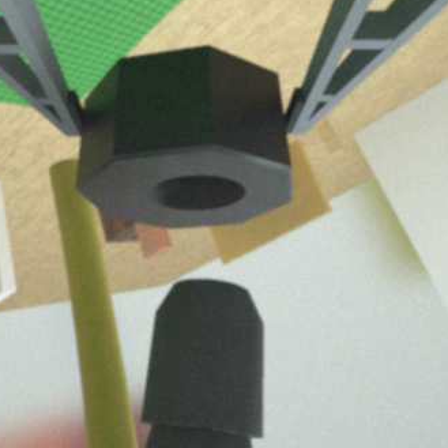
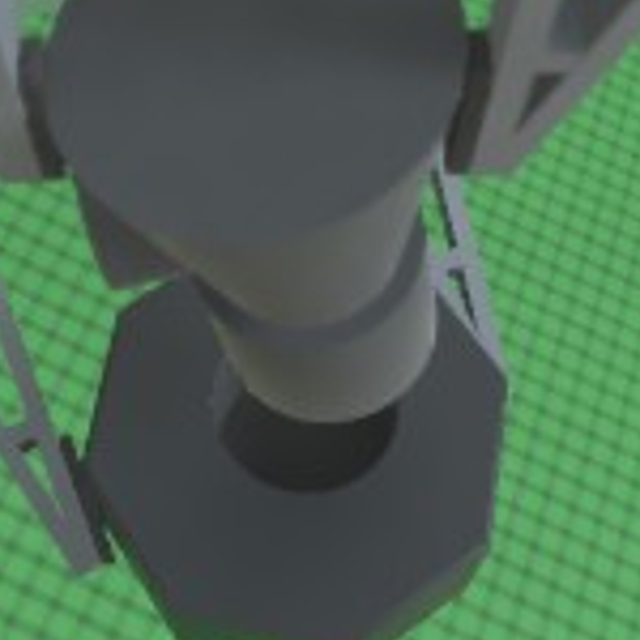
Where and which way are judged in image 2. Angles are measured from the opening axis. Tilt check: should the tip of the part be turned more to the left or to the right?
left
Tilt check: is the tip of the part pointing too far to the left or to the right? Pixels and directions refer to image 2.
right
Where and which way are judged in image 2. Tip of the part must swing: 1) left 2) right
1
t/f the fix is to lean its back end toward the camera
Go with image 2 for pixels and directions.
true
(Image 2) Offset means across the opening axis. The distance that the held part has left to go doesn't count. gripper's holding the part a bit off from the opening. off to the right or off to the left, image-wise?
to the right
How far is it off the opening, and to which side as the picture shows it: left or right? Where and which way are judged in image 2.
2.9 mm to the right
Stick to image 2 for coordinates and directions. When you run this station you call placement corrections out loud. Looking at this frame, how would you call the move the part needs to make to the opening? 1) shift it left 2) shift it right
1
